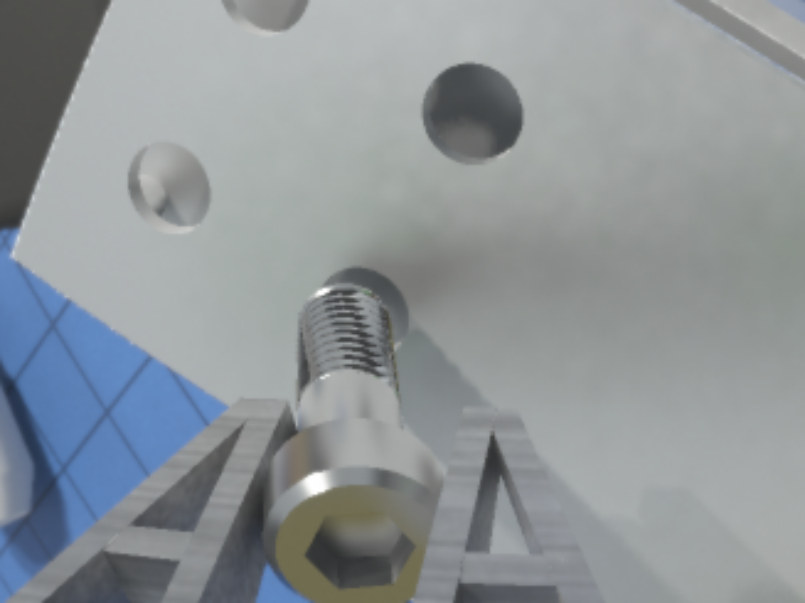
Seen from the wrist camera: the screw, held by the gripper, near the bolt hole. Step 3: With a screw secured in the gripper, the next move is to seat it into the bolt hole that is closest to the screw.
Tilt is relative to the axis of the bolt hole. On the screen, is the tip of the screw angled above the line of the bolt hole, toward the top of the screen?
Yes
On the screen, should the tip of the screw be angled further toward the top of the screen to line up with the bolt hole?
No
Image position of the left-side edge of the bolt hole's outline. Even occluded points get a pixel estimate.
(317, 311)
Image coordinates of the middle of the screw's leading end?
(344, 323)
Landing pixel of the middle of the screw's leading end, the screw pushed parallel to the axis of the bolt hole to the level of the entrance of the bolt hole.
(358, 306)
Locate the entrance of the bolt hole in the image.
(362, 313)
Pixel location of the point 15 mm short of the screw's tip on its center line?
(350, 425)
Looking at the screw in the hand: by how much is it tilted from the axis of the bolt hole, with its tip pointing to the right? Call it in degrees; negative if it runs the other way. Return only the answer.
-19
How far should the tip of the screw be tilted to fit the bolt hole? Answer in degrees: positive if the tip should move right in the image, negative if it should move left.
+19°
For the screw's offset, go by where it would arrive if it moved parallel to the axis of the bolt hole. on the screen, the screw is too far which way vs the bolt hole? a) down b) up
b
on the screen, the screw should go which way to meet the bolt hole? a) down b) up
a
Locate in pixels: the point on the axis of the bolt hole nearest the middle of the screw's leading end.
(348, 330)
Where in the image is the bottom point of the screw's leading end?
(348, 361)
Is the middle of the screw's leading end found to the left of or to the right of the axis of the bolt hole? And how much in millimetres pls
0 mm
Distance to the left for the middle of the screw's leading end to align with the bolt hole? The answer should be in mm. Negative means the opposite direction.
0
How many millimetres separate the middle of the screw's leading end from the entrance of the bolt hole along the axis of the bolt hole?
4 mm
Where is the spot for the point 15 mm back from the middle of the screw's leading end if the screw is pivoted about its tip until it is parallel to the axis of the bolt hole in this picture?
(281, 398)
